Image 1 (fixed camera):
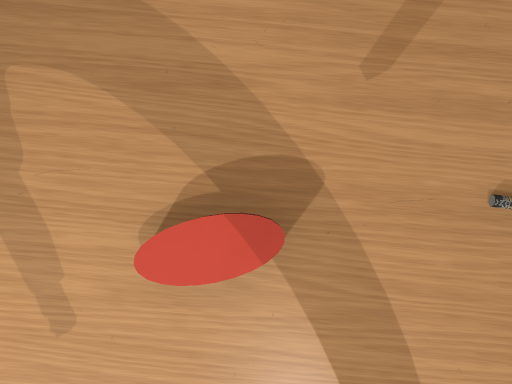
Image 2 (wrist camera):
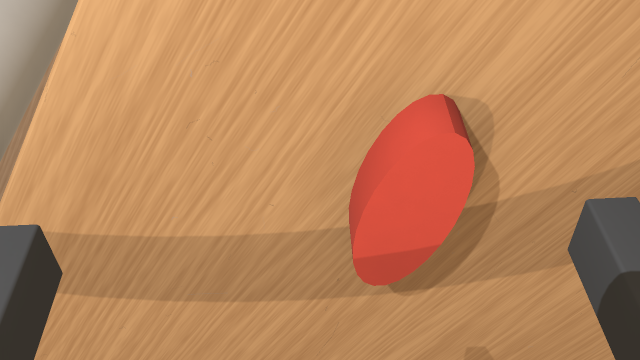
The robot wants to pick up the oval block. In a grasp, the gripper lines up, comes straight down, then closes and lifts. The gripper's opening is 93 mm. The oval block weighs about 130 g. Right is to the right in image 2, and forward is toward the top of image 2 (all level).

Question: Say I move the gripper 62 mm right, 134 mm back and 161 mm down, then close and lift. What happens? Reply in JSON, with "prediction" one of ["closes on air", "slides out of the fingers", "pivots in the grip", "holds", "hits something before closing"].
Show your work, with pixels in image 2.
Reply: Open fingertips: (335, 177) and (515, 169)
Their height above the table: 19 mm
Way in: clear.
The fingers overlap it by 12 mm from their tips.
Width at the pads: 51 mm
Once gripped, the pads press on it about 10° from head-on.
Weight: about 130 g
Center of mass: (405, 197), 21 mm horizontally from the middle of where it's gripped
The pads can hold that.
Answer: {"prediction": "holds"}

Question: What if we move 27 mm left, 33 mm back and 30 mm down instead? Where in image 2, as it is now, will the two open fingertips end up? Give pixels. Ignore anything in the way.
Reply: (13, 248) and (389, 230)

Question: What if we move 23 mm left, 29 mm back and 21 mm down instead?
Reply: (10, 266) and (412, 248)

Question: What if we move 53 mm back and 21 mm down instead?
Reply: (134, 320) and (491, 303)

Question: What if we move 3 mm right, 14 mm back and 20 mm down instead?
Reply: (112, 221) and (543, 201)

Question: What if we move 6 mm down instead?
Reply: (61, 224) and (564, 201)

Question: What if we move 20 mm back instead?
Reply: (81, 315) and (548, 293)

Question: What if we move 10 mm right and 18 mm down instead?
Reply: (127, 179) and (593, 157)

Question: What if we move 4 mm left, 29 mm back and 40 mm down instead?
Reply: (111, 206) and (476, 189)
